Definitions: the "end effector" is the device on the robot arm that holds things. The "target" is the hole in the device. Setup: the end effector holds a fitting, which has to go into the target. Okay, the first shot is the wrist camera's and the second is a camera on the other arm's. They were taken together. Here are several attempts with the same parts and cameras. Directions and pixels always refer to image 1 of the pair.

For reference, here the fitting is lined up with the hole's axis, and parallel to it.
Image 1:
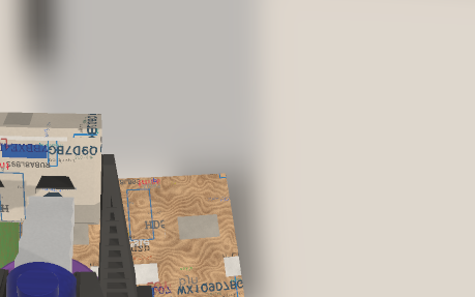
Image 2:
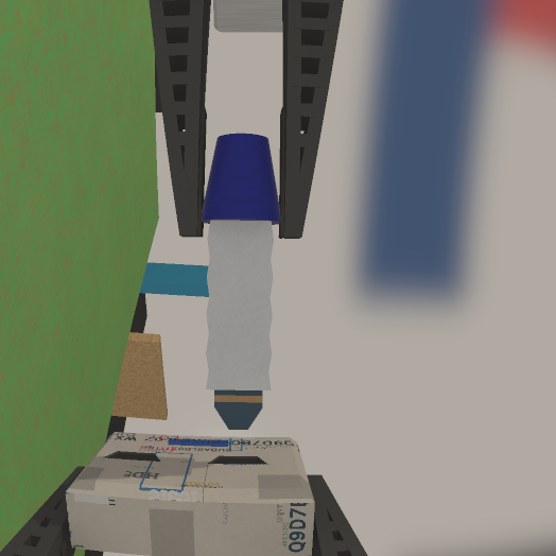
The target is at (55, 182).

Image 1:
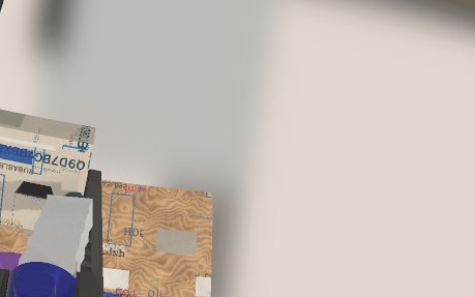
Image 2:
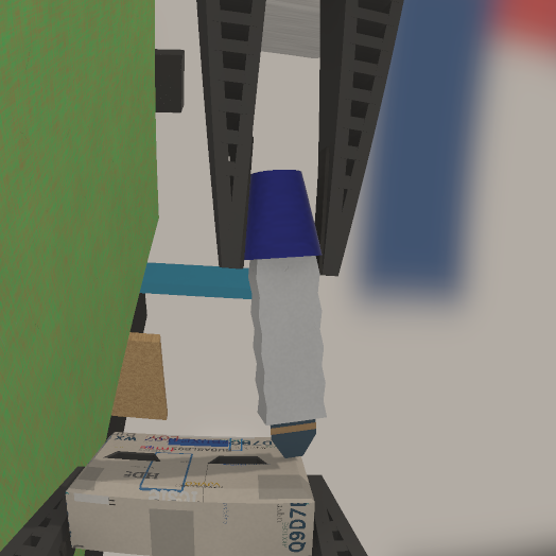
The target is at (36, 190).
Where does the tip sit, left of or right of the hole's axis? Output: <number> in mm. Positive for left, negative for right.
-13.6
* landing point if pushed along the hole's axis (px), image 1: (75, 193)

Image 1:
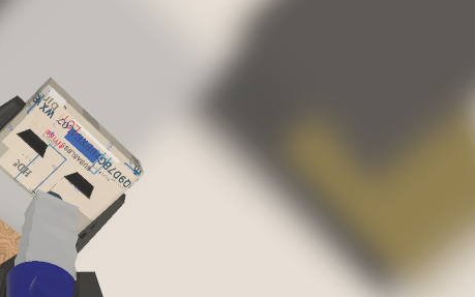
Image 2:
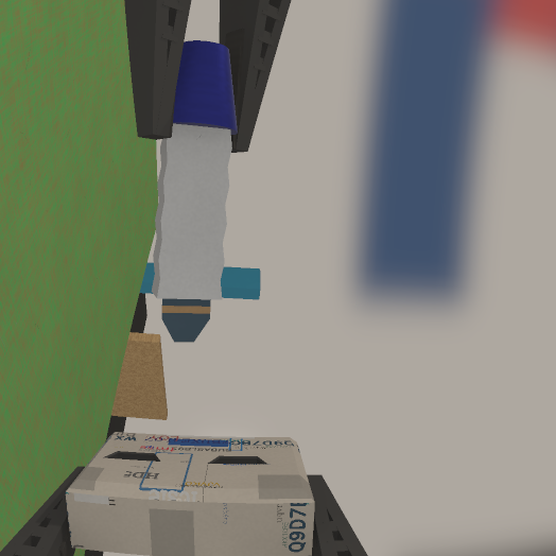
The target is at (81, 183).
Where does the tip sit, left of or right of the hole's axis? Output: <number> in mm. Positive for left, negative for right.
10.1
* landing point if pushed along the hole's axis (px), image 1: (57, 163)

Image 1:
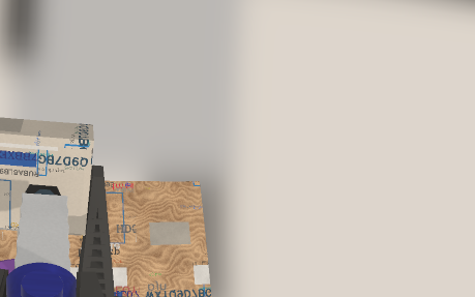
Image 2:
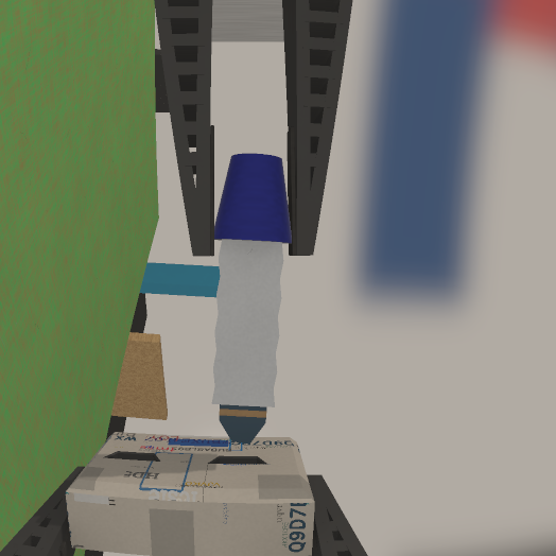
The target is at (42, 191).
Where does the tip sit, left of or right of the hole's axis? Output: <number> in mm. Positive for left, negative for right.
-0.6
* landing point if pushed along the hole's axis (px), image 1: (45, 185)

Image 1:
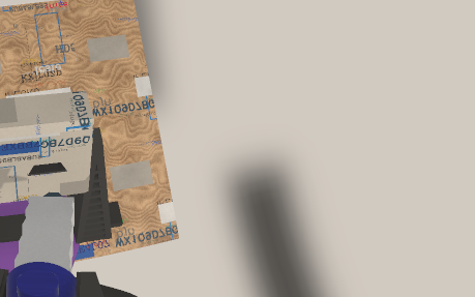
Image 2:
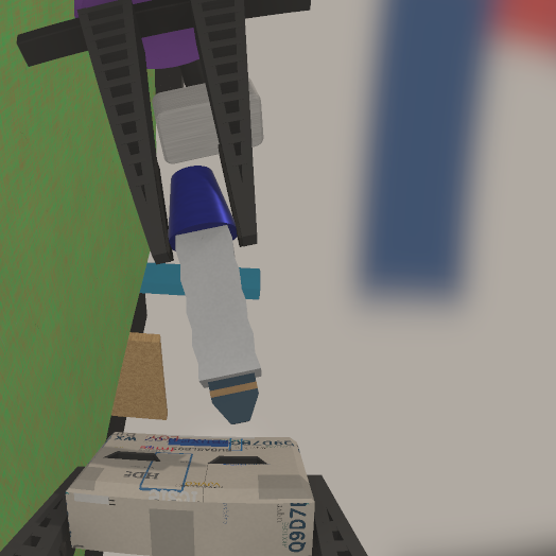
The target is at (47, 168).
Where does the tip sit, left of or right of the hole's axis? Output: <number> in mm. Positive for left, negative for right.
-0.4
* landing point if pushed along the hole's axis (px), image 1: (49, 171)

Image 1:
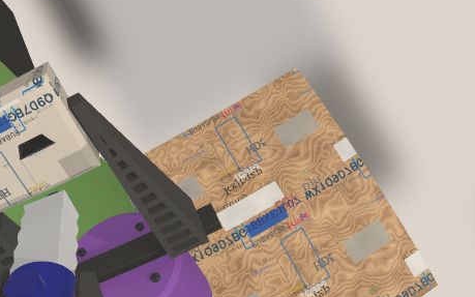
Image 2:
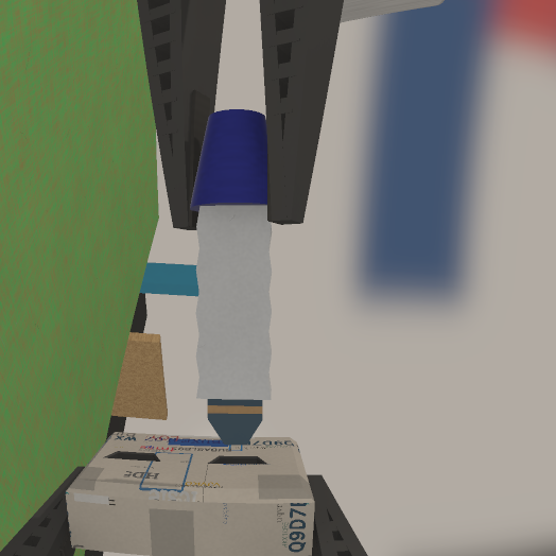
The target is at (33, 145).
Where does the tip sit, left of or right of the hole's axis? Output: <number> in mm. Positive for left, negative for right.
-9.0
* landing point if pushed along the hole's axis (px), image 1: (54, 179)
